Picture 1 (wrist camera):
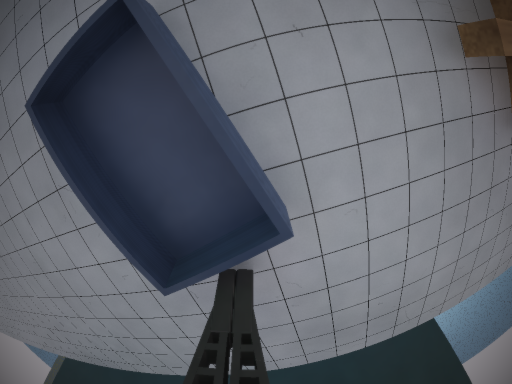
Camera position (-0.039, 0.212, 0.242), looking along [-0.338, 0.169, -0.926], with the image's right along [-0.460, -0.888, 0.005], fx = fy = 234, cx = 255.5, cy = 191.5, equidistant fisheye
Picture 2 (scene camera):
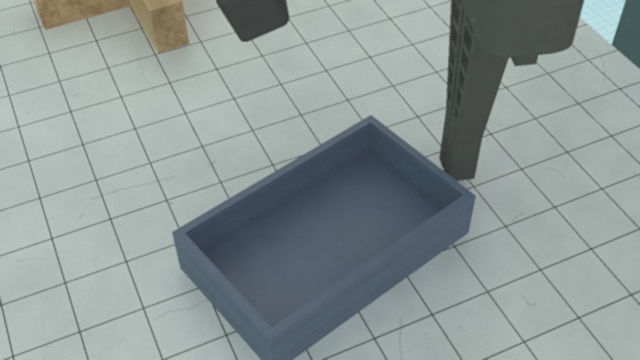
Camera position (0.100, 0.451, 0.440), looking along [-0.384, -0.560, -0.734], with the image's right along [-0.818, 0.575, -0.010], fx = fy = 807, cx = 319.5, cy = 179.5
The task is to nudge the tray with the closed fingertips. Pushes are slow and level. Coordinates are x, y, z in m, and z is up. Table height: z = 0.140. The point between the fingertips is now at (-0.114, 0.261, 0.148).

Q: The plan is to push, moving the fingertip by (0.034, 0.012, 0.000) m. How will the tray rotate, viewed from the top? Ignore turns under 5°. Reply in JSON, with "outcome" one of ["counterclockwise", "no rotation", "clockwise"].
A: {"outcome": "clockwise"}

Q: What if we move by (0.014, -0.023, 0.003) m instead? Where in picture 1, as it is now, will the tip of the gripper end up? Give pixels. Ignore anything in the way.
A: (264, 248)

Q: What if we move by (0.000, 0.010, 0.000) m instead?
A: (221, 283)
